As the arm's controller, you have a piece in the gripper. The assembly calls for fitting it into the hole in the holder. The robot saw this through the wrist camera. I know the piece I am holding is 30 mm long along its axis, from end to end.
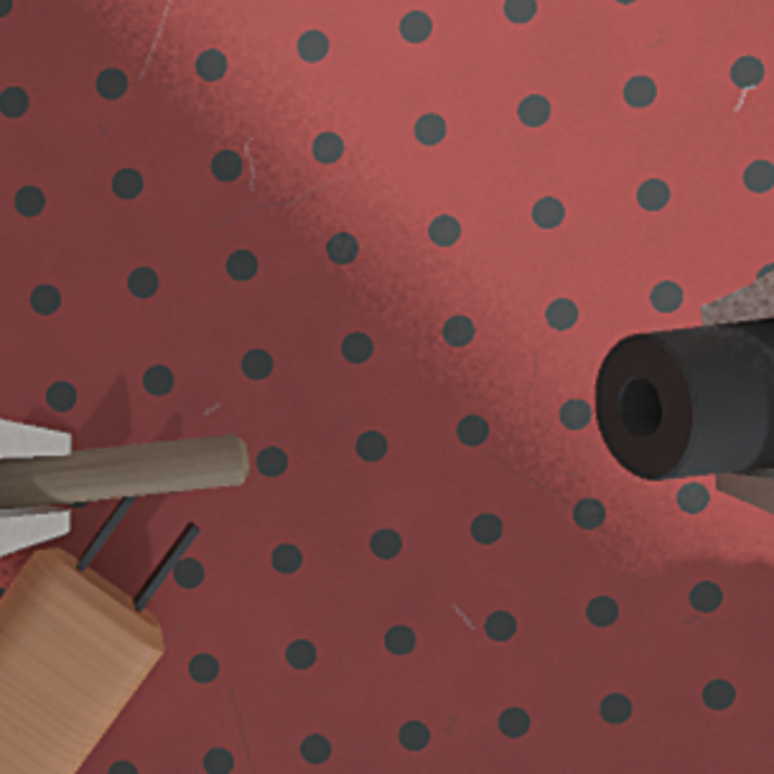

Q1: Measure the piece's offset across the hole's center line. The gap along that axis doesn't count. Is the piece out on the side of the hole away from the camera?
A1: No

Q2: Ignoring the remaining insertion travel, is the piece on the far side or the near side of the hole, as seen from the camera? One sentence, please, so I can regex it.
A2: It is on the near side.

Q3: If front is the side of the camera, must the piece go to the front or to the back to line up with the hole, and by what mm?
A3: To the back, 5.3 mm.

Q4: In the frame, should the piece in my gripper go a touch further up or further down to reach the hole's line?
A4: up

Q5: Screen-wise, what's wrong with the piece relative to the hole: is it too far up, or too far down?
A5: It's too far down on the screen.
